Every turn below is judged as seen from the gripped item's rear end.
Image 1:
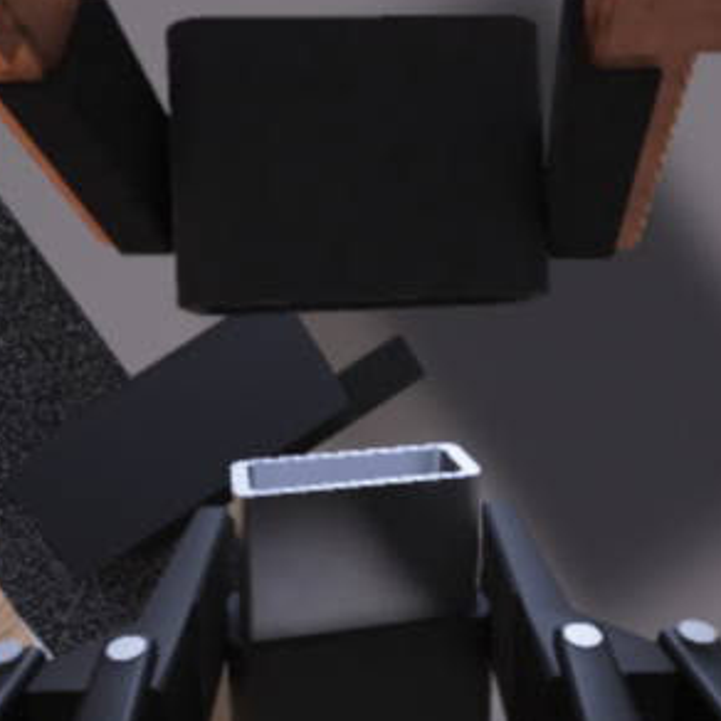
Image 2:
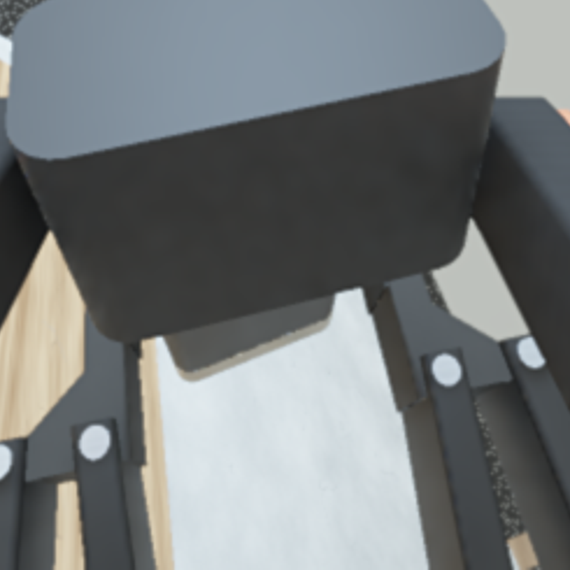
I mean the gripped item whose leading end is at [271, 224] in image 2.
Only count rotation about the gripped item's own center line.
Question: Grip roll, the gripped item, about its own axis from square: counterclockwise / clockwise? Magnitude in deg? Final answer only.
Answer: counterclockwise, 12°
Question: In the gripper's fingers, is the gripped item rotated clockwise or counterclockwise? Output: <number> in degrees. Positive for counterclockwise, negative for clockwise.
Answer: 12
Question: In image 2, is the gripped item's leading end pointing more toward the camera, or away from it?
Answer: away
